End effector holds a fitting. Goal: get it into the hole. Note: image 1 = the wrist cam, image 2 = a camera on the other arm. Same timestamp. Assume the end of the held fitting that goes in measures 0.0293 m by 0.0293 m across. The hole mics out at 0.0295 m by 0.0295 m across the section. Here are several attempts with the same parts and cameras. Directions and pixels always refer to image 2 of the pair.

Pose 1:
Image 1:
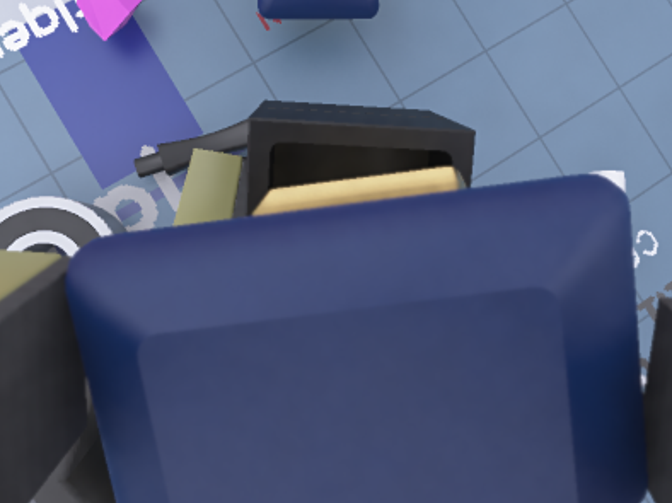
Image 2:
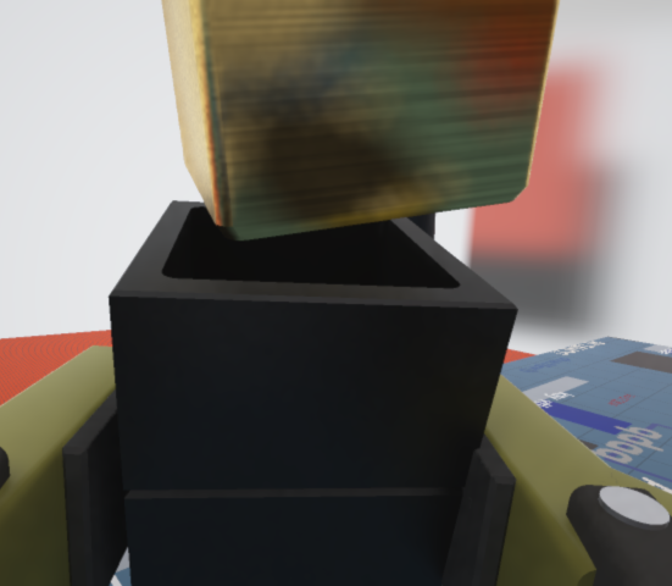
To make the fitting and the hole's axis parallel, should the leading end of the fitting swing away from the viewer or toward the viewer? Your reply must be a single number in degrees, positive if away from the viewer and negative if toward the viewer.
-4

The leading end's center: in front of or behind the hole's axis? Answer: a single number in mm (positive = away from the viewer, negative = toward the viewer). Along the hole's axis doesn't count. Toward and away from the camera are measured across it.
-2.7
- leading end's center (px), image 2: (329, 184)
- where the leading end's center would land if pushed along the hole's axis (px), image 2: (323, 247)
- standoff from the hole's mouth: 7.3 mm

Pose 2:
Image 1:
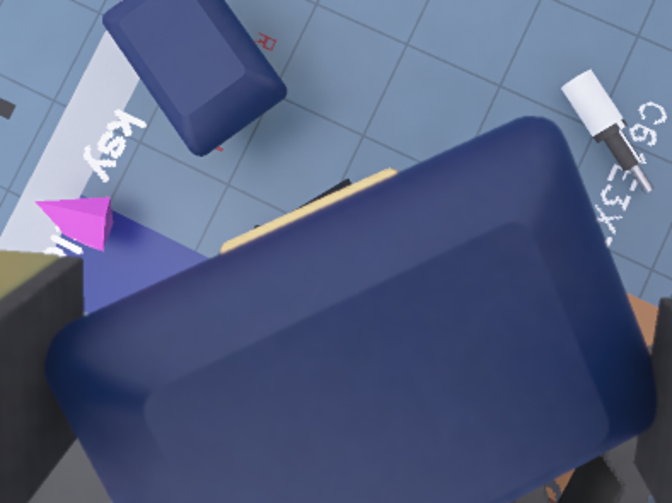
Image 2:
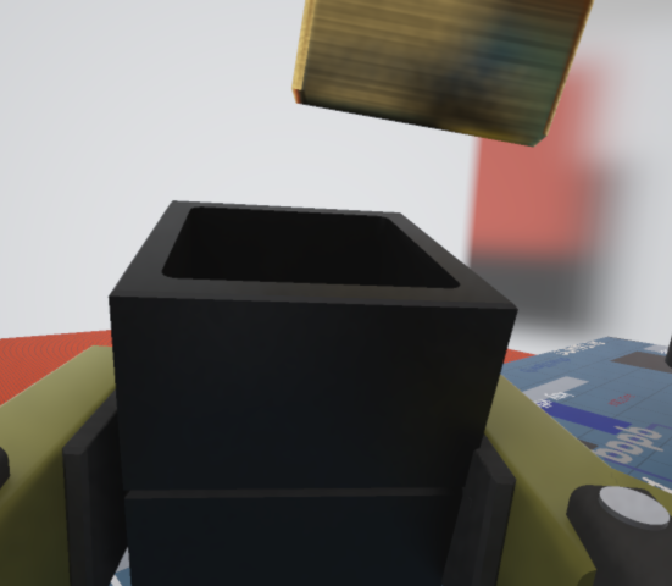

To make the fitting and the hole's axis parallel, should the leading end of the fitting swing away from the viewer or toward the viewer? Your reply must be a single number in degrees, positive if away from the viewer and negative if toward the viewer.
1

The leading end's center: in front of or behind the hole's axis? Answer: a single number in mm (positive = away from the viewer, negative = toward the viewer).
15.2
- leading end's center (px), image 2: (397, 121)
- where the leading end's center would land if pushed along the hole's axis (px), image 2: (383, 219)
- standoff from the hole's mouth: 13.8 mm

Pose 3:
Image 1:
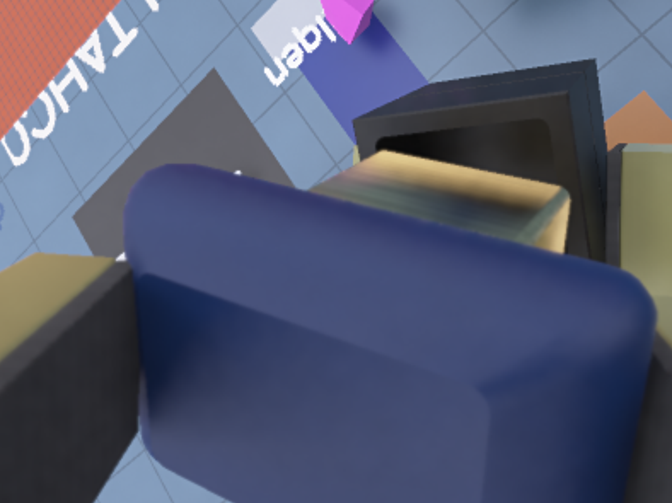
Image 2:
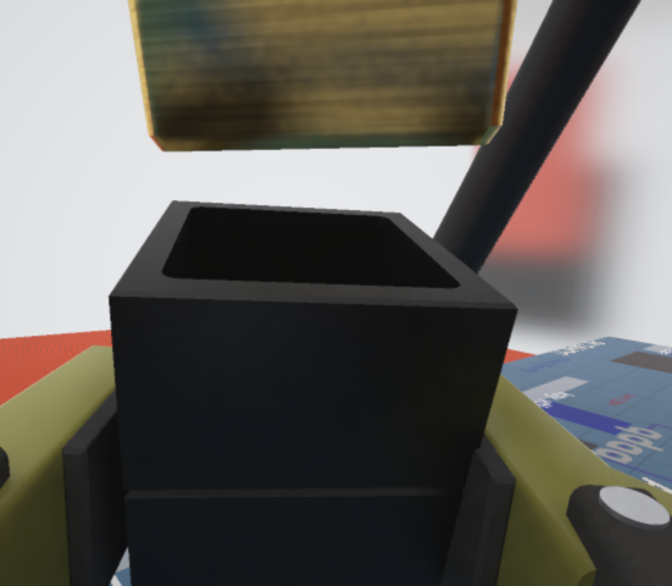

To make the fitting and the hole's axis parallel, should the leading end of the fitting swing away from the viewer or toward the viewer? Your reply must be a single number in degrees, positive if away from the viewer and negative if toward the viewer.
-1

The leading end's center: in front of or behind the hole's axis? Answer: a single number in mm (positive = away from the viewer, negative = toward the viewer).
-2.3
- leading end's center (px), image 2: (330, 132)
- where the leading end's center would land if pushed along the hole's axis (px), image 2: (319, 246)
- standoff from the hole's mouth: 12.8 mm

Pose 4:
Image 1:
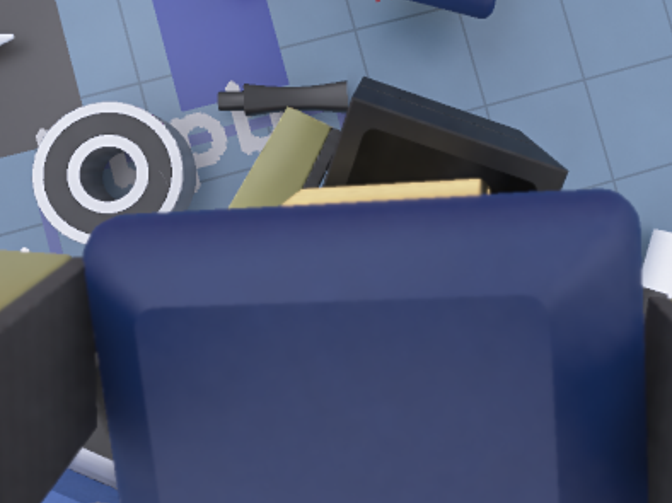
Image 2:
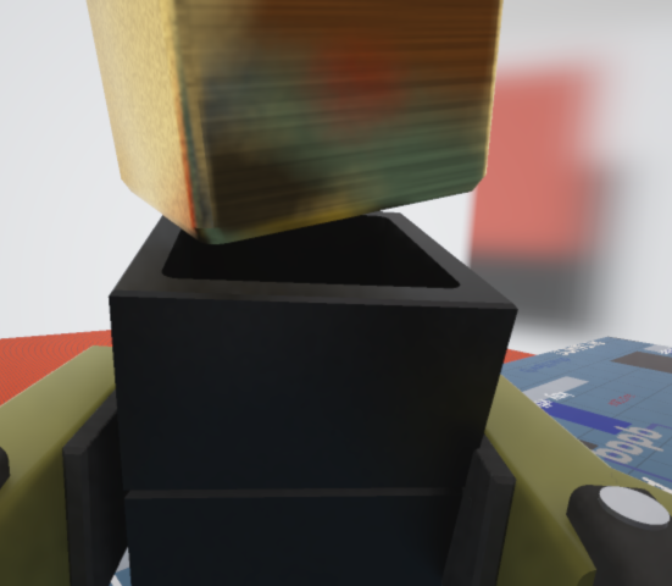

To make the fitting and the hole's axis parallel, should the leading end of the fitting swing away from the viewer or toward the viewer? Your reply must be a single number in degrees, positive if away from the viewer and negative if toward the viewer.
-1

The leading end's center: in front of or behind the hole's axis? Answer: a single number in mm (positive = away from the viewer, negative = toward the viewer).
-5.0
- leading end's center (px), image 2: (286, 189)
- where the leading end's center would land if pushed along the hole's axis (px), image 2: (281, 250)
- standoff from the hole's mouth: 6.8 mm

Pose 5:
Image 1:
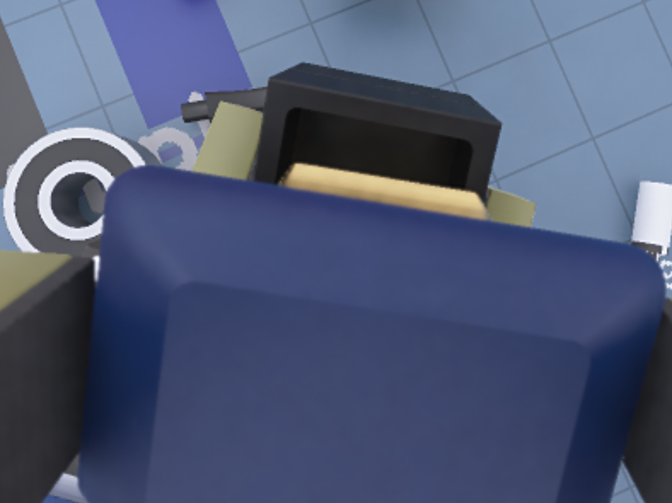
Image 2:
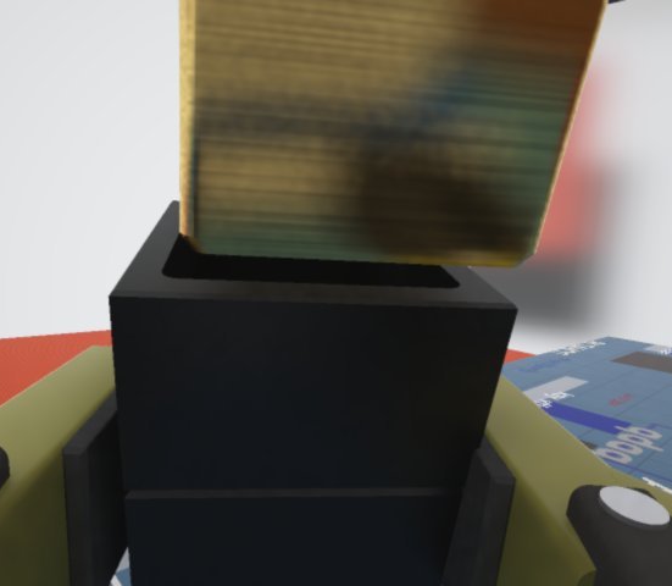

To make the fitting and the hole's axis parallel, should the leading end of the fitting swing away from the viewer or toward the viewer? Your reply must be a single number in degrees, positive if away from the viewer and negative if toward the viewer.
0

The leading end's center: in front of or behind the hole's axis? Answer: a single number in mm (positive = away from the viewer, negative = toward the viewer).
-6.5
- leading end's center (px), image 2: (333, 218)
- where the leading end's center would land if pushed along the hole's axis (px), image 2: (329, 258)
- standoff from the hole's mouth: 4.5 mm

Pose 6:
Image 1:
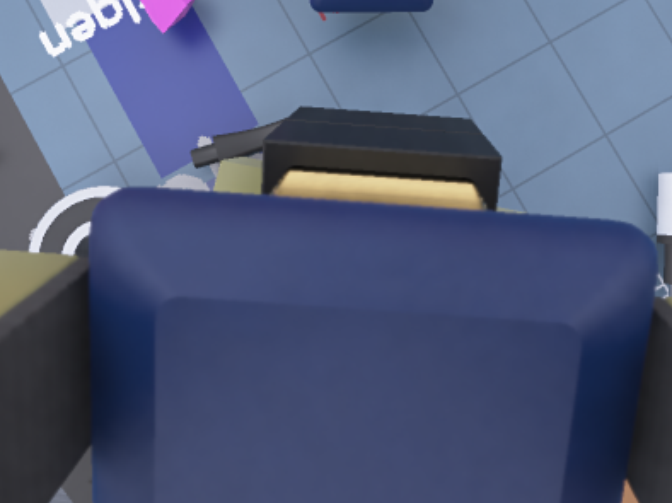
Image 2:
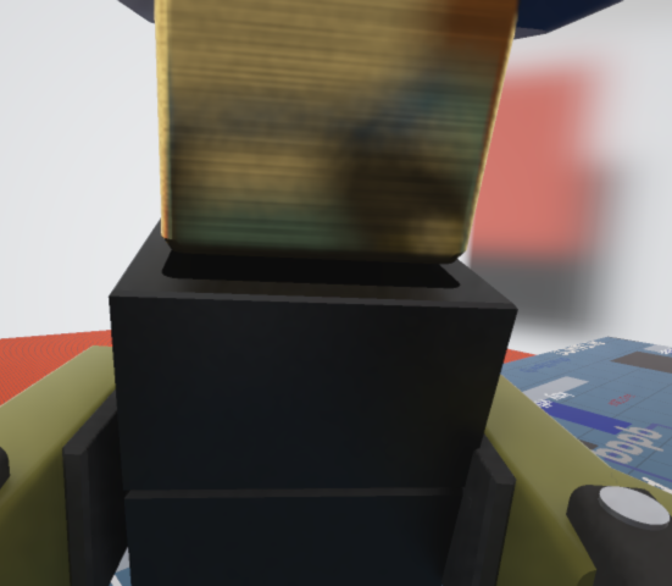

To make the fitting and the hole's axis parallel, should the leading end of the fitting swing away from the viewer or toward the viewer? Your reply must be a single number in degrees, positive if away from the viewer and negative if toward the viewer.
0

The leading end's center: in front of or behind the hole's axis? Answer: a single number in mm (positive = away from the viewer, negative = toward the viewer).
0.0
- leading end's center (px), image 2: (302, 221)
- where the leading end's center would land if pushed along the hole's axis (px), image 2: (301, 239)
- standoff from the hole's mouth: 2.2 mm
